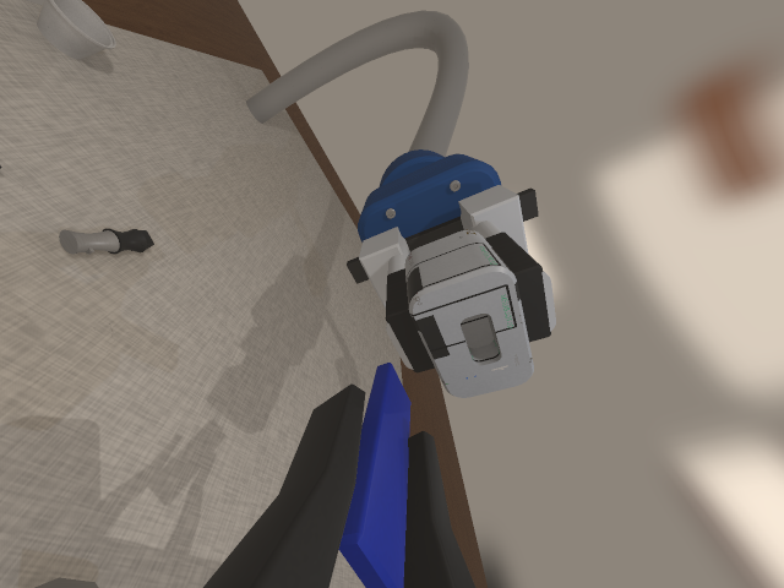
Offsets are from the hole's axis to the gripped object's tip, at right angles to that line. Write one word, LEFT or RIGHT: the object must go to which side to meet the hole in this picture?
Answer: RIGHT
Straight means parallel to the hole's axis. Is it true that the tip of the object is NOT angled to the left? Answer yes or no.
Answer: yes
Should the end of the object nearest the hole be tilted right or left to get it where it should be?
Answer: left
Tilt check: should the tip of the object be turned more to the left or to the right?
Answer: left
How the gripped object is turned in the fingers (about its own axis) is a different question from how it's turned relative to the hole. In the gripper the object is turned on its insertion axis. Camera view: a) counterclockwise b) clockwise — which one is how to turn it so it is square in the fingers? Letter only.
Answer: a
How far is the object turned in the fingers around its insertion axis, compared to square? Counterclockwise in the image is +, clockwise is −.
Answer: -20°
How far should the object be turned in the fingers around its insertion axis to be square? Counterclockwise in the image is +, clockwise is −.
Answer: 20°
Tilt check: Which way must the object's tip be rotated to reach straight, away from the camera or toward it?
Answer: The tip must be rotated 14° toward the camera.
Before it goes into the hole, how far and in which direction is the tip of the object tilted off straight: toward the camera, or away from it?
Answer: 14° away from the camera
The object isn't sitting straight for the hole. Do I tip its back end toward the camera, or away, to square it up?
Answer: Away
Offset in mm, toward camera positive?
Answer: -9.0 mm
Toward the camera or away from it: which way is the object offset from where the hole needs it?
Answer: Away
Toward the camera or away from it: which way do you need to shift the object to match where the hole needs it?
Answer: Toward
